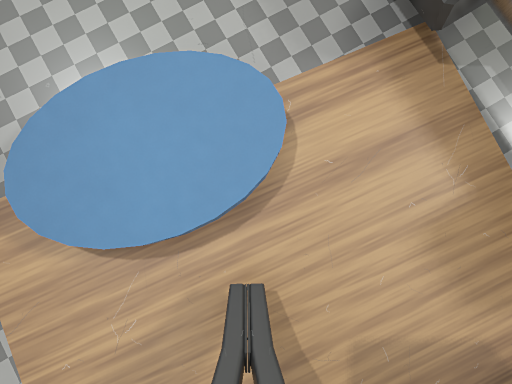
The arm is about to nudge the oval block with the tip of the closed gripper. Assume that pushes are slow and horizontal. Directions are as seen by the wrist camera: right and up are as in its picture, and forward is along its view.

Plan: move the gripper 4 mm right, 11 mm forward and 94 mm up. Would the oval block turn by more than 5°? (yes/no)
yes
